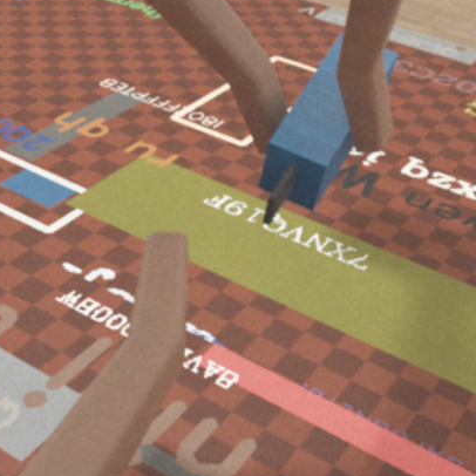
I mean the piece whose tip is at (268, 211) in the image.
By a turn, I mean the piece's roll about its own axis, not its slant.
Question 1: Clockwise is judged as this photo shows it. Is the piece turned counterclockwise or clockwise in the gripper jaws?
Clockwise

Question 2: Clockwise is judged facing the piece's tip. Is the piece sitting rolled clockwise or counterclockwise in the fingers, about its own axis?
Clockwise

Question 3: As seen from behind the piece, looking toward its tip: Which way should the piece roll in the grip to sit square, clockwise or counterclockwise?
Clockwise

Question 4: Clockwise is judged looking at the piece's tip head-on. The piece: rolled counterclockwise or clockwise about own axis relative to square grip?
Clockwise
